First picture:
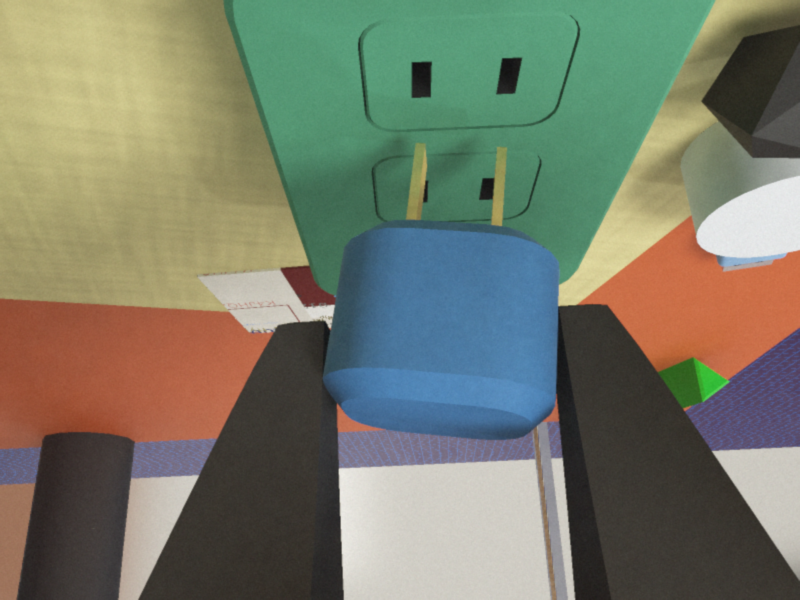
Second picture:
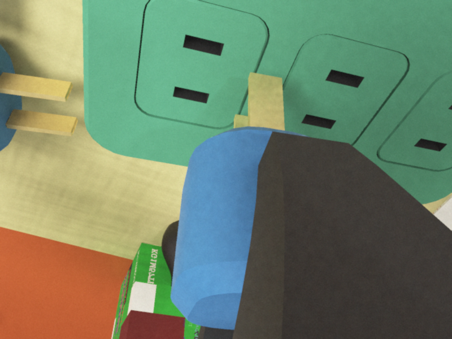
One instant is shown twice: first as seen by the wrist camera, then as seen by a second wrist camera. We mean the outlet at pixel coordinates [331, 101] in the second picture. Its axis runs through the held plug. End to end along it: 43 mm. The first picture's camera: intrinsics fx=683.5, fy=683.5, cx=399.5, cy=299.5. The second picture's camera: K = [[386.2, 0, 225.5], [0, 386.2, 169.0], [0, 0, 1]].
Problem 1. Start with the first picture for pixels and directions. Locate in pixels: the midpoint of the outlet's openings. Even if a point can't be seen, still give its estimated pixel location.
[454, 190]
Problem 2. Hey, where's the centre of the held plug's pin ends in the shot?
[461, 155]
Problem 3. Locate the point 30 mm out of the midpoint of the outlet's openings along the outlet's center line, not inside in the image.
[466, 342]
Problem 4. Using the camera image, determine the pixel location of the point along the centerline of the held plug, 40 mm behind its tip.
[437, 397]
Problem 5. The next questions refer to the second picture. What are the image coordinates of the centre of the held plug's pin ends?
[256, 98]
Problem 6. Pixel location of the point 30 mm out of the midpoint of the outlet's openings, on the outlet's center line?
[361, 213]
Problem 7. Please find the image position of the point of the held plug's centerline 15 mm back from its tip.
[256, 158]
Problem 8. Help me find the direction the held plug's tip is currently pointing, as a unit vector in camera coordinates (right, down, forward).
[0.04, -0.85, 0.53]
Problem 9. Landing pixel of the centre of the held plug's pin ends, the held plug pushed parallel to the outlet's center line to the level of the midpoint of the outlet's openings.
[255, 85]
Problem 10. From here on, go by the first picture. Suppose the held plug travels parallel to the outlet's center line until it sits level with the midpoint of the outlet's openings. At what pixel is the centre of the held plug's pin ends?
[459, 132]
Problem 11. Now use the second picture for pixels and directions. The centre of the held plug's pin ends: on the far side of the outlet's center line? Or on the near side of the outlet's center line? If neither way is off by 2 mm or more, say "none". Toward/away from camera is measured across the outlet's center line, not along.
Near side
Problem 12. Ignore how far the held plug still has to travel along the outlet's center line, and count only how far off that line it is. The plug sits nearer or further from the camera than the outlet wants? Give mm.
Nearer, 8.9 mm.
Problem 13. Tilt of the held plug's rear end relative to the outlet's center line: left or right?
Left
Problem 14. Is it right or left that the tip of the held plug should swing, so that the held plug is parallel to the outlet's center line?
Left
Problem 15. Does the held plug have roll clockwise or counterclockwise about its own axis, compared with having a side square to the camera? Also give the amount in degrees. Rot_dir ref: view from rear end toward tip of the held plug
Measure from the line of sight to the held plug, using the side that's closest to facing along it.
Clockwise, 15.6°
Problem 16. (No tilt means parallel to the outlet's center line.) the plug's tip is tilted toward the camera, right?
yes
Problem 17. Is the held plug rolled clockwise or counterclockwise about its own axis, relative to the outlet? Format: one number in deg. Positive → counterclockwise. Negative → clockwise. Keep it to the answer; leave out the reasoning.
3.2
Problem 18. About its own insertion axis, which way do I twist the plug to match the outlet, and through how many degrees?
Clockwise, through 3.2 degrees.
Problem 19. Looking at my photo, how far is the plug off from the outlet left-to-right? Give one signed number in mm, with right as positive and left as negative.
-15.4 mm
